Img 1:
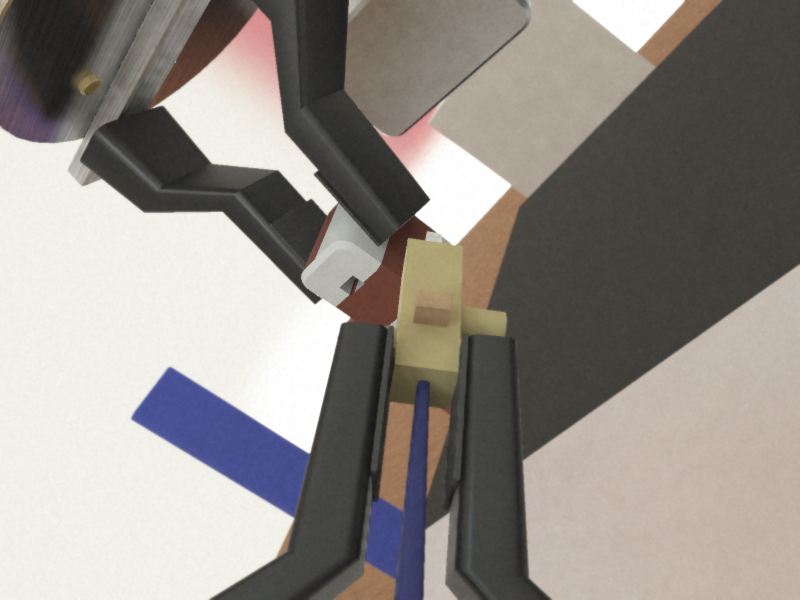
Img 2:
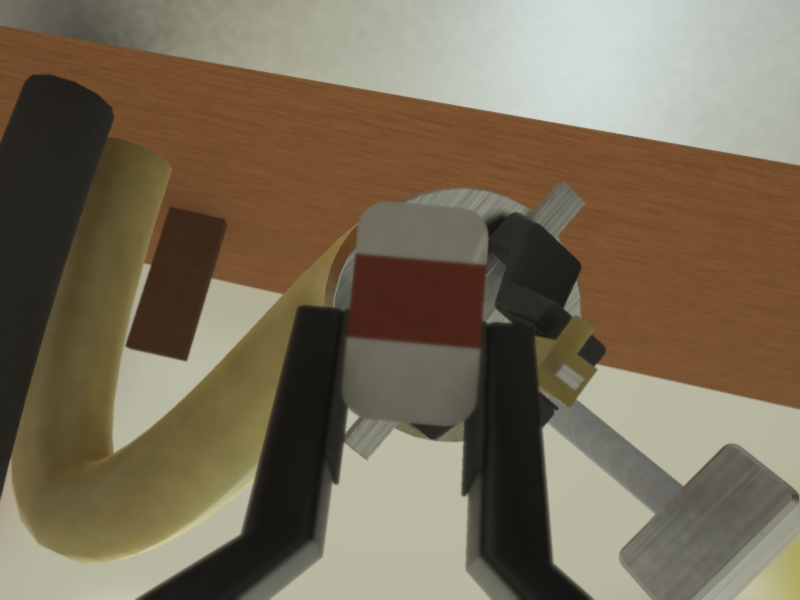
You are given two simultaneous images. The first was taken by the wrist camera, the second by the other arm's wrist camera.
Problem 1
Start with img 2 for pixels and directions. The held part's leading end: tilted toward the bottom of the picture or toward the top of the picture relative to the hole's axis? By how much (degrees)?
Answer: Down, 7°
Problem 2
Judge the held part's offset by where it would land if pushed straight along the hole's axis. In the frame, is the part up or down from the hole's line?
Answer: It's down from the line in the frame.
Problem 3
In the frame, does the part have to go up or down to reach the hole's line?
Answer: It has to go up in the frame.
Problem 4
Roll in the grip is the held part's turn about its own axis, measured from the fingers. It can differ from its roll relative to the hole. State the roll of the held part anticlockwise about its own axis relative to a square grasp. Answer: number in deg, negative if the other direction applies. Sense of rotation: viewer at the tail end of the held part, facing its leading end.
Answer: -4
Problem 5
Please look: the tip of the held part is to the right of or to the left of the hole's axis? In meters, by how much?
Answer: Right, 0.0272 m
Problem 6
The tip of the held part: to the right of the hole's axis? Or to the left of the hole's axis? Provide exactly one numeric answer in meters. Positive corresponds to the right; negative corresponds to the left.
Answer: 0.0272
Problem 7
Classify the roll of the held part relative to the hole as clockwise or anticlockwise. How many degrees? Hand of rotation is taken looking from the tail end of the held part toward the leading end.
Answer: Anticlockwise, 31°
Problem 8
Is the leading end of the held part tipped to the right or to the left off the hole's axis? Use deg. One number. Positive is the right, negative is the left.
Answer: -1
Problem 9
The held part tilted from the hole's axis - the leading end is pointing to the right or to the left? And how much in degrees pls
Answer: Left, 1°
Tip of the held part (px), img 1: [432, 241]
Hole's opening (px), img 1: [351, 285]
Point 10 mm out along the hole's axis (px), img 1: [339, 320]
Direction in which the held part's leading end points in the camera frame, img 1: [0.08, -0.73, 0.68]
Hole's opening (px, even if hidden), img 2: [412, 360]
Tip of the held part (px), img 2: [570, 376]
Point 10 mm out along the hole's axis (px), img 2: [411, 363]
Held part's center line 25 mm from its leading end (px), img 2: [542, 365]
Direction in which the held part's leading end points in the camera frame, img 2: [-0.02, -0.02, -1.00]
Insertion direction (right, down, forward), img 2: [0.00, -0.14, -0.99]
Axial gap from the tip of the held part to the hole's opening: 0.0101 m
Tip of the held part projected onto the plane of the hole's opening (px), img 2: [585, 375]
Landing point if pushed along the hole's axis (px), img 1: [440, 206]
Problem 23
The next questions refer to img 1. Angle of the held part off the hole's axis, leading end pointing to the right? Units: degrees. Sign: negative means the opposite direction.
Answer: -6
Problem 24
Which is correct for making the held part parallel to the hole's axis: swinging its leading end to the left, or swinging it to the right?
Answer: Right
